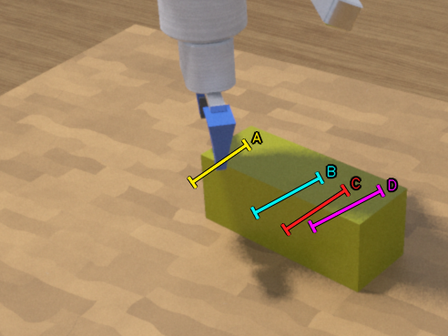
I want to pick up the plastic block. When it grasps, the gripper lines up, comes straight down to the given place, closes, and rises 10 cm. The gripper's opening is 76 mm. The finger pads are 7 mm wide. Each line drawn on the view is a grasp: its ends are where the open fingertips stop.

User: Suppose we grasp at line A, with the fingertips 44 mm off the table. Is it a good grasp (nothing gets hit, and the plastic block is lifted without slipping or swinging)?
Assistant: No
